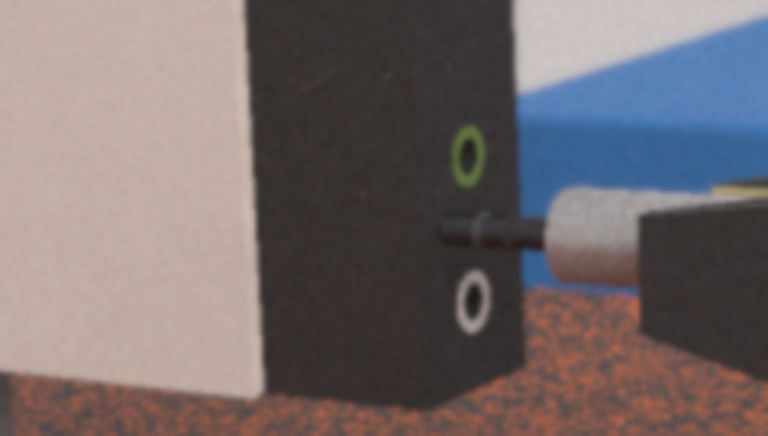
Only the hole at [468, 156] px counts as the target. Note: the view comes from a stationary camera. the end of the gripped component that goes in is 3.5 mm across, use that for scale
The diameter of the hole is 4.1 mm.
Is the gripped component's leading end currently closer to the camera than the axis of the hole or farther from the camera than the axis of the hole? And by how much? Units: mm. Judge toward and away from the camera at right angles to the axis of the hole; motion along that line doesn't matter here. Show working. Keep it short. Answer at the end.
Leading end at [443, 228], hole at [468, 156]
Gap along the axis ≈ 3.7 mm
Pushed straight in, it lands at [412, 226]
Its miss has a component of 50.8 px closer to the camera
Scale that way ≈ 4.88 px/mm
Offset = 50.8 / 4.88 = 10.4 mm
Answer: Closer, 10.4 mm

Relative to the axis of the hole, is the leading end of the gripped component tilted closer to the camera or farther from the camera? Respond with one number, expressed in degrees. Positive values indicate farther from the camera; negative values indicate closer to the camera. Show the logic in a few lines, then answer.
If it were straight, the gripped component would be seen about 59° from end-on
It's seen about 62° from end-on
Its rear end leans 62 - 59 = 3° farther from the camera, so its leading end points closer to the camera
Answer: -3

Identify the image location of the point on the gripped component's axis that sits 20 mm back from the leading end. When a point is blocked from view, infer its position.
[621, 239]

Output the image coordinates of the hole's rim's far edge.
[477, 157]
